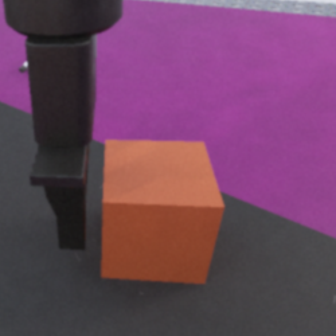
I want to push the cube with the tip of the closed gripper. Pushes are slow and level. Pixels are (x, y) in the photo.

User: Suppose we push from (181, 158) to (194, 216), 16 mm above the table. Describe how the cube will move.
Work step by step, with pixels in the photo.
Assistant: In the photo, it goes mostly down.
The center of mass is at (153, 208). Projected to the push's height, it's at (151, 226).
The push's line passes right of the center of mass.
Pushing down, right of the center of mass, turns it clockwise.
Answer: It slides, and turns clockwise by about 35° (seen from above).
